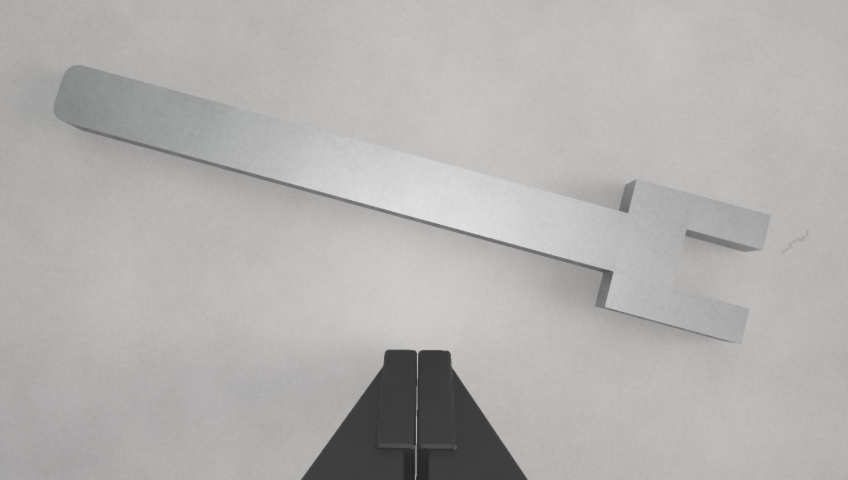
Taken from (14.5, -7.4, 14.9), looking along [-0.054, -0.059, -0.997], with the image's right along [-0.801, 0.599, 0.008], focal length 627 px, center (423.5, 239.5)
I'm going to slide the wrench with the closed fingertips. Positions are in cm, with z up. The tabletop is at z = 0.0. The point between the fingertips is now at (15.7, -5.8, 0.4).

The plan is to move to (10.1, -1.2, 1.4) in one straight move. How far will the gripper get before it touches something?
All the way

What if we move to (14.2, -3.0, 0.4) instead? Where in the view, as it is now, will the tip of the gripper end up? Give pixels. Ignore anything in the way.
(544, 439)
